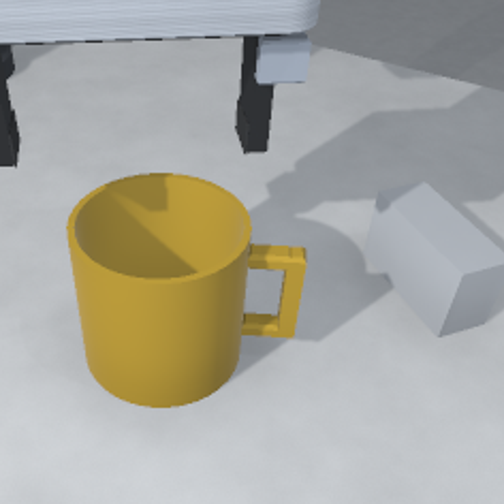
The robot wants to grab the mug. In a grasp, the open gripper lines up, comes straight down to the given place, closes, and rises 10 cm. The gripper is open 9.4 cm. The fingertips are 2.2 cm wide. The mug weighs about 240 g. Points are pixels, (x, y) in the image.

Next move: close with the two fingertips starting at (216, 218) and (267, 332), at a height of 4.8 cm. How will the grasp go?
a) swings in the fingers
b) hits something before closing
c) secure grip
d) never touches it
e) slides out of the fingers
c
